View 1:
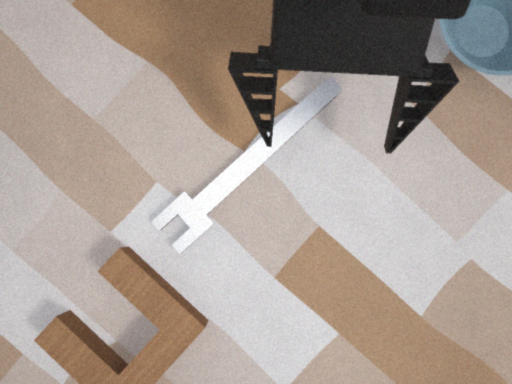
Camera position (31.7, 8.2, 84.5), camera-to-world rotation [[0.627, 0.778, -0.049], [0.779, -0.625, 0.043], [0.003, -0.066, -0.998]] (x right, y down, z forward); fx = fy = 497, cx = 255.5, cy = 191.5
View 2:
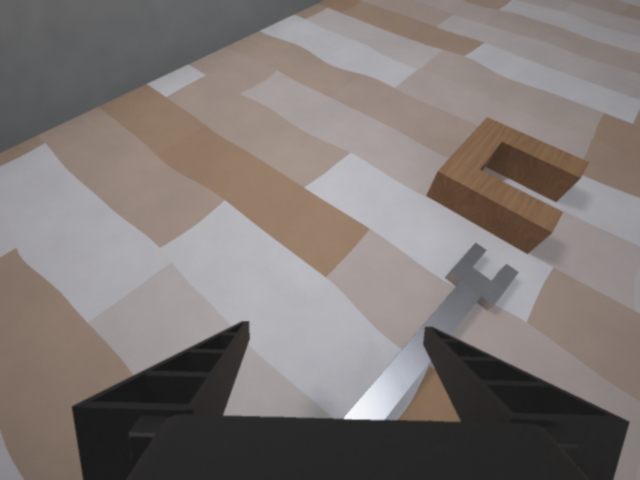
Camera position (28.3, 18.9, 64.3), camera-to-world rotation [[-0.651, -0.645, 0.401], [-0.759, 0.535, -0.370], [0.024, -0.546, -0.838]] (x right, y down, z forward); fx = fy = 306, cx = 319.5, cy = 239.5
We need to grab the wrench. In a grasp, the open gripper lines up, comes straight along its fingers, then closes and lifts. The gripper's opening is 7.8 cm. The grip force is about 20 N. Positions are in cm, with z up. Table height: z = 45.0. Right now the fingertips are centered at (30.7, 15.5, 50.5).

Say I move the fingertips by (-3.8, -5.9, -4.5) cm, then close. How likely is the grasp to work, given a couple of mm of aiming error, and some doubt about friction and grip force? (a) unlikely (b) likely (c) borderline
a

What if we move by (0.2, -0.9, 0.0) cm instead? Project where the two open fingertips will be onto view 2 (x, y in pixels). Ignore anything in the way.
(263, 315) and (432, 320)

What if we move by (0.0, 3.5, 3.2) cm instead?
(139, 371) and (385, 378)

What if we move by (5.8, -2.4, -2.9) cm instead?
(238, 248) and (362, 252)

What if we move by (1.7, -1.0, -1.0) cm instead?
(251, 298) and (403, 302)

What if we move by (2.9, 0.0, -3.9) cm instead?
(233, 312) and (365, 316)

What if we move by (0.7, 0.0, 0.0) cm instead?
(241, 319) and (412, 324)
